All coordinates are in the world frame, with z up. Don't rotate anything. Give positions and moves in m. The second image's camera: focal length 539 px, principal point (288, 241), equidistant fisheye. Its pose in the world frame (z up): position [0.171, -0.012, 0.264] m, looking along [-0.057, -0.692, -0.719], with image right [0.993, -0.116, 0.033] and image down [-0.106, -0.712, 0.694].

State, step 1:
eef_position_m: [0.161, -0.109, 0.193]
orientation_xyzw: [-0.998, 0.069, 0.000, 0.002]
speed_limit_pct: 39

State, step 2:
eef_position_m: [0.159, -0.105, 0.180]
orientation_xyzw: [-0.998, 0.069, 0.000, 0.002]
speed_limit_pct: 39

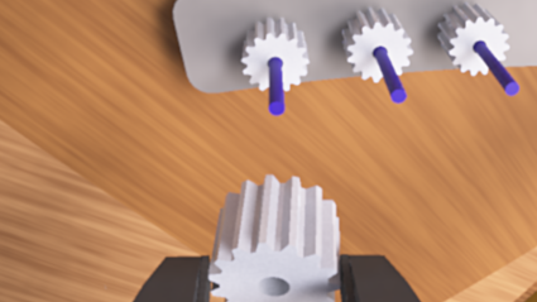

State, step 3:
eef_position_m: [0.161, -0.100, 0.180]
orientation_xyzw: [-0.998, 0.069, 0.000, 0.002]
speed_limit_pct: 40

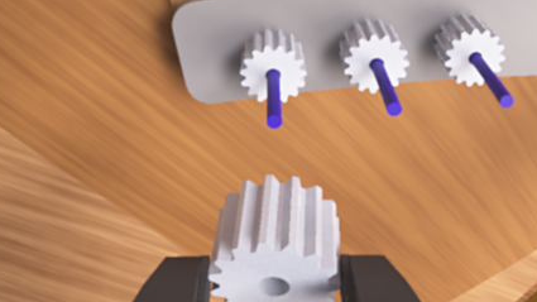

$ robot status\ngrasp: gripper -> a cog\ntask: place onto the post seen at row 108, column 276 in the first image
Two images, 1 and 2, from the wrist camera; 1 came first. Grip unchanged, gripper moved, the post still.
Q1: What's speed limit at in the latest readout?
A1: 40%
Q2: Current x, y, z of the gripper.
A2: [0.161, -0.100, 0.180]
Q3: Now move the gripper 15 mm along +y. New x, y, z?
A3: [0.161, -0.085, 0.180]
